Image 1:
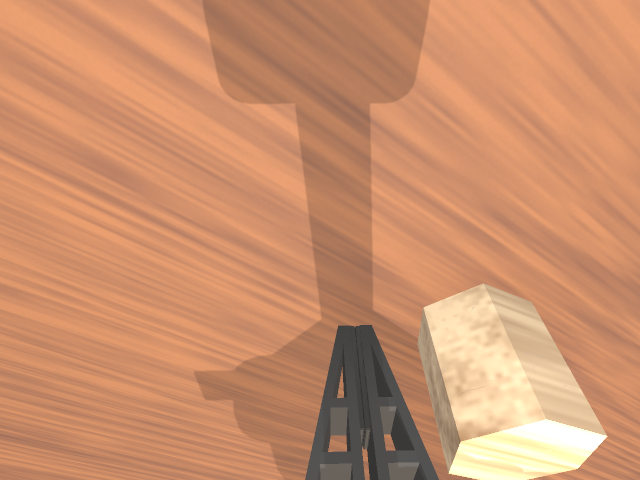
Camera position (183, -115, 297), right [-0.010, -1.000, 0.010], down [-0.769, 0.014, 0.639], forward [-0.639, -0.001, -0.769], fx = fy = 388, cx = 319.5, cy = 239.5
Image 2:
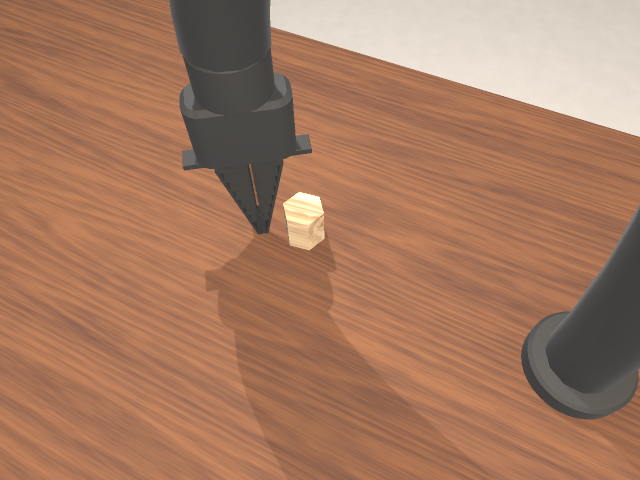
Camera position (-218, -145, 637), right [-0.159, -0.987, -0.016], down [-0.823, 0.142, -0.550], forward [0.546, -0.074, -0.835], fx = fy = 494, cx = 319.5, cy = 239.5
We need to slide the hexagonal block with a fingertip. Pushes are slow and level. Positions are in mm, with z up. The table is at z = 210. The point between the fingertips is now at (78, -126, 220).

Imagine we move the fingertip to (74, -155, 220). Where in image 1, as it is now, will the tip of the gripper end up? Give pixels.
(441, 343)

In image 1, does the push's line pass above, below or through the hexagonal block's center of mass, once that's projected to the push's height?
Through it

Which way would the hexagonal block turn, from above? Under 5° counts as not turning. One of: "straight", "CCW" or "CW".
straight
